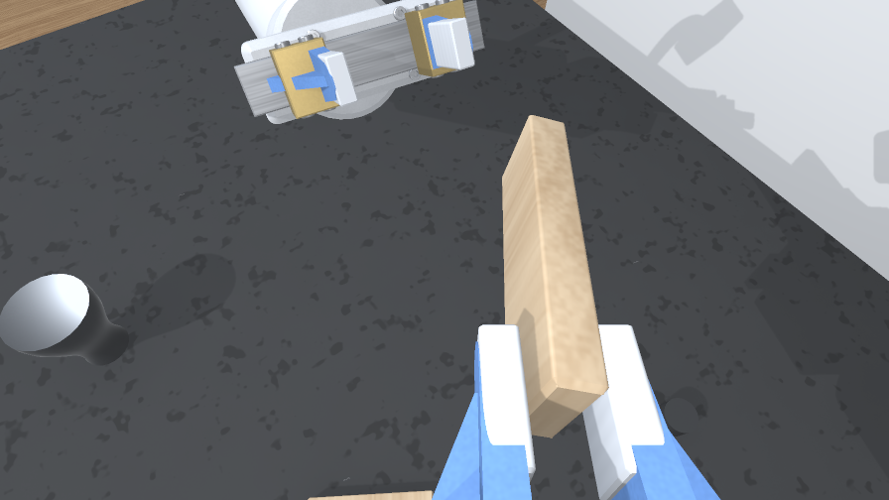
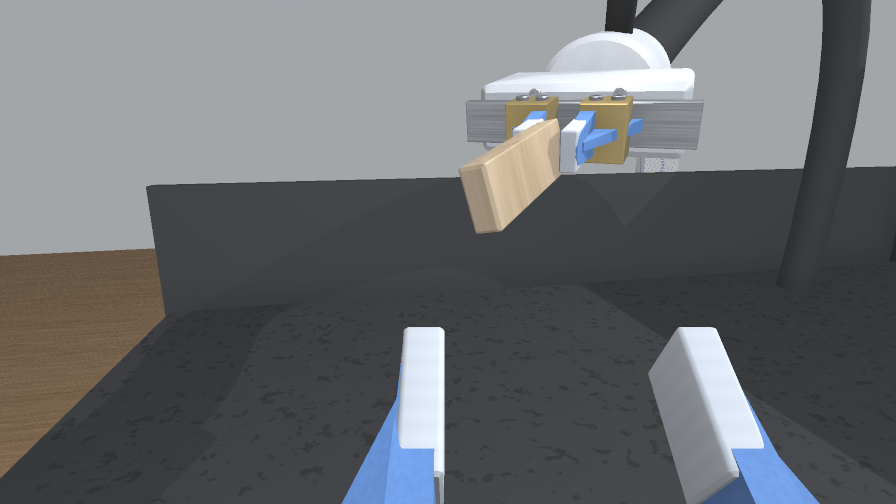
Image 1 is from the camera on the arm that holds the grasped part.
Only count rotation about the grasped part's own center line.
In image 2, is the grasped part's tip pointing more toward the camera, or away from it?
toward

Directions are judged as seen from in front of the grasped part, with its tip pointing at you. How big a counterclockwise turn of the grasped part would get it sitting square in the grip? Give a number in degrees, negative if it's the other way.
-14

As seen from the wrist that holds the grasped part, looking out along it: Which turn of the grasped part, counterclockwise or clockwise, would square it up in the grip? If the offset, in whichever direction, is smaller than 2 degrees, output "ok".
counterclockwise

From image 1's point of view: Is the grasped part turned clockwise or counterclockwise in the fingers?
clockwise
